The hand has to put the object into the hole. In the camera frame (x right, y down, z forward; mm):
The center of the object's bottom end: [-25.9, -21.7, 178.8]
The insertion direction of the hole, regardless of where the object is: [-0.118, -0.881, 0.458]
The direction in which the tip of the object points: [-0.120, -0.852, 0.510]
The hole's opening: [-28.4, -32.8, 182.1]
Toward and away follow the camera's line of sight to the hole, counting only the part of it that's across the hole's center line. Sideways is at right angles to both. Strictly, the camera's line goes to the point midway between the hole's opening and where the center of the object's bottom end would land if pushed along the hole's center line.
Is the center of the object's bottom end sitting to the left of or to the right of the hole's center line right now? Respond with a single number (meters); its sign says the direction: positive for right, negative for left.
0.001
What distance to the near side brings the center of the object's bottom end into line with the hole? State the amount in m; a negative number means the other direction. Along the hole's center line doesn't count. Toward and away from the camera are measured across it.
0.002
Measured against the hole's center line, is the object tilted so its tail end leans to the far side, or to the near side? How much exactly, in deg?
near side, 3 degrees
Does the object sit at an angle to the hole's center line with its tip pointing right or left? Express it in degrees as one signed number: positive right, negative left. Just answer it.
0
